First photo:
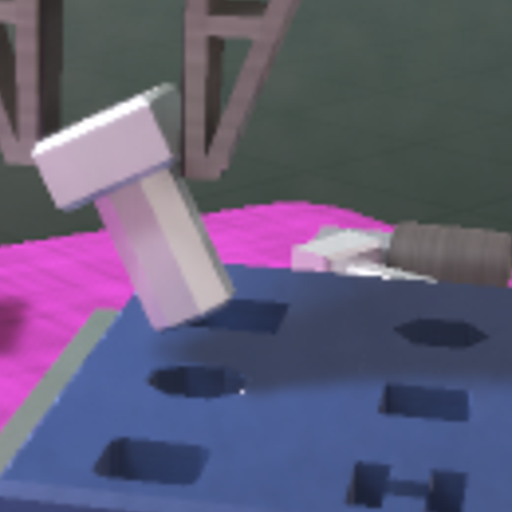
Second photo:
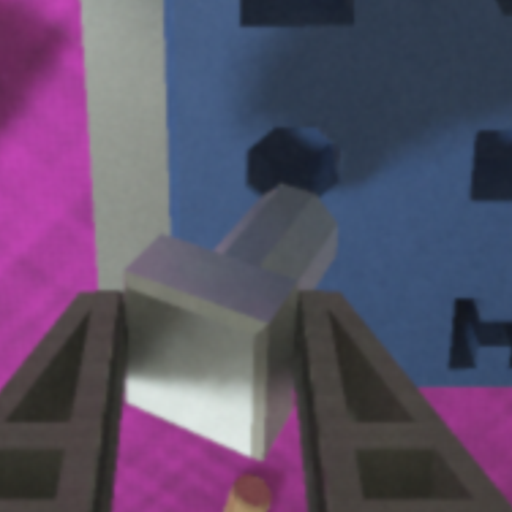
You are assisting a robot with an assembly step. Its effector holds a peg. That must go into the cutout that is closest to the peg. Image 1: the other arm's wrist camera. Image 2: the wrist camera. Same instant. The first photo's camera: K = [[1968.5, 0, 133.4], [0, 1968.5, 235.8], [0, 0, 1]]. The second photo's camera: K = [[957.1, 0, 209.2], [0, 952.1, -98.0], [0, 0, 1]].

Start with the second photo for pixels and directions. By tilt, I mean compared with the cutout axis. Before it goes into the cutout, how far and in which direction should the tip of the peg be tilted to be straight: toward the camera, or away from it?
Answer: 8.5° toward the camera
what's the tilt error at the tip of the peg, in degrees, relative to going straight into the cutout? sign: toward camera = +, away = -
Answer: -8.5°
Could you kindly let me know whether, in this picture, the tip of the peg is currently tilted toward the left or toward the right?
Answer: The tip is tilted toward the right.
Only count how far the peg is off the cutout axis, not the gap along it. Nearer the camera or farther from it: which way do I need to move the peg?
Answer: Nearer the camera.
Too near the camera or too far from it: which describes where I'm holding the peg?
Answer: Too far from it.
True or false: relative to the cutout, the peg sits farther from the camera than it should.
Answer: True
